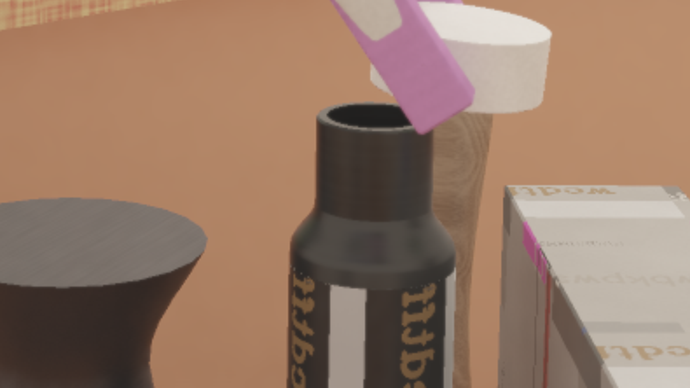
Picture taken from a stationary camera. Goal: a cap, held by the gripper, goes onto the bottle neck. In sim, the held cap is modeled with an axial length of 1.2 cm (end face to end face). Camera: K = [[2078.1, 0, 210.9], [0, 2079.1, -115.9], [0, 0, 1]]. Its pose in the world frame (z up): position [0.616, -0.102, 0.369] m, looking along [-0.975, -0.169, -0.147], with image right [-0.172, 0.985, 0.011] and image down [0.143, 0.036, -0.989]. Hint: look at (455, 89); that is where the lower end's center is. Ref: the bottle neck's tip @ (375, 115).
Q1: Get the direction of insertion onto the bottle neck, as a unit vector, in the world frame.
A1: [0.00, 0.00, -1.00]
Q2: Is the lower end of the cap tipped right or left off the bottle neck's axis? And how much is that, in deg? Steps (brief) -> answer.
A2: Lower end at (455, 89)
10 mm back along its center line: (462, 34)
If it were straight, that would be at (457, 33)
The difference has a component of 5.5 px right
At about 5.77 px/mm, that's 5.5 / 5.77 = 1.0 mm
Its tail end leans asin(1.0 / 10) = 6° that way, so its lower end points left
Answer: 6 deg left
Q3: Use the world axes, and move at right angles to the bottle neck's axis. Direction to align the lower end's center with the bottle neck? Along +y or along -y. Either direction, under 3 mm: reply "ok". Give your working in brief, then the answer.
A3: Move right ≈ -15.1 mm, along [-0.07, 1.00, 0.00]
Move farther from the camera ≈ 67.9 mm, along [-1.00, -0.07, 0.00]
y: -15.1 × 1.0 + 67.9 × -0.07 = -19.9 mm
Answer: -y
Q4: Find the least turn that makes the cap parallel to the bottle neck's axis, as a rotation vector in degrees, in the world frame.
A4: [5, 0, 0]
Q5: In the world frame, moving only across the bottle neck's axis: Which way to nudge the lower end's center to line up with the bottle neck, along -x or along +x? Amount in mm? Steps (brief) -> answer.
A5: Move right ≈ -15.1 mm, along [-0.07, 1.00, 0.00]
Move farther from the camera ≈ 67.9 mm, along [-1.00, -0.07, 0.00]
x: -15.1 × -0.07 + 67.9 × -1.0 = -66.8 mm
Answer: 66.8 mm -x
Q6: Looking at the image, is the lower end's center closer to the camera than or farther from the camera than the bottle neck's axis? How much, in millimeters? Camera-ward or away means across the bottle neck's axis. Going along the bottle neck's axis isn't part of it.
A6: 67.9 mm closer
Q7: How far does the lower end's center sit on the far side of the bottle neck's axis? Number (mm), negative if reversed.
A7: -67.9
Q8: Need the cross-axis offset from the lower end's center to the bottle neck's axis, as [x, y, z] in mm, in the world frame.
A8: [-66.7, -20.0, 0.0]
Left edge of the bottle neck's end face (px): (318, 113)
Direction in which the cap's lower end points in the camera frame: [-0.10, 0.98, 0.16]
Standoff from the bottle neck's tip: 23.1 mm
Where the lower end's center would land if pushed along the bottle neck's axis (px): (452, 216)
